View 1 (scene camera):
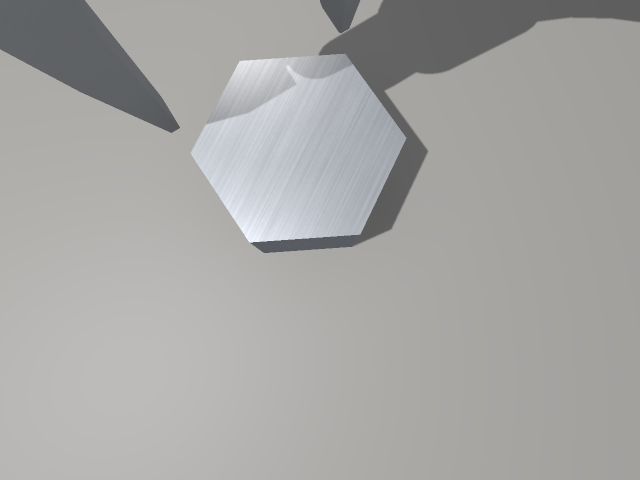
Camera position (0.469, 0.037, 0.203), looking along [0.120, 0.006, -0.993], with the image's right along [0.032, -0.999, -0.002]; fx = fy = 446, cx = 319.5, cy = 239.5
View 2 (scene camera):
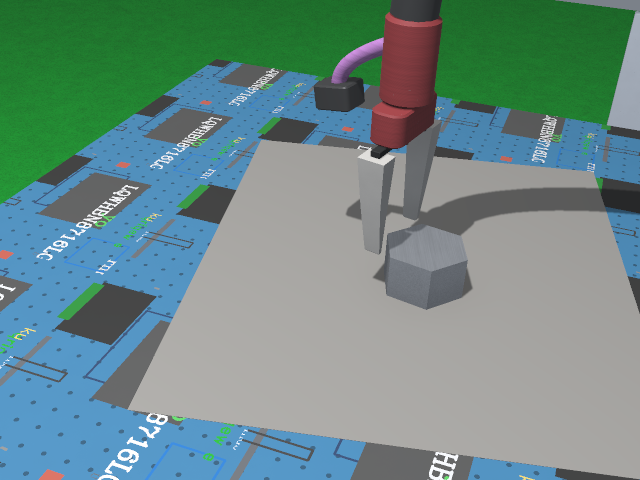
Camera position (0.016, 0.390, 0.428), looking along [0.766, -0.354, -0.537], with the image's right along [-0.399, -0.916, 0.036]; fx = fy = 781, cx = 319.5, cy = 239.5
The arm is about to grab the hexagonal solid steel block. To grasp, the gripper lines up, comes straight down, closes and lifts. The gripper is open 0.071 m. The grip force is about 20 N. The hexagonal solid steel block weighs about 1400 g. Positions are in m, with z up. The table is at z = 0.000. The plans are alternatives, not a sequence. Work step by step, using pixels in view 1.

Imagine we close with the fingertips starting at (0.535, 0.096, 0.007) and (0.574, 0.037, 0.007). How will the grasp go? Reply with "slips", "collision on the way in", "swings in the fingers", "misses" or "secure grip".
Open fingertips: (196, 143) and (329, 64)
Their height above the table: 0.007 m
Way in: clear.
The fingers overlap it by 0.035 m from their tips.
They meet a corner or a slope.
That's too steep for friction to hold.
Answer: slips

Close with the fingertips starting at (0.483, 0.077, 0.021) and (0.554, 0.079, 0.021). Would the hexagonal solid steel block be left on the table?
Open fingertips: (224, 255) and (229, 89)
Their height above the table: 0.021 m
Way in: a finger hits the hexagonal solid steel block at (237, 64).
Answer: Yes
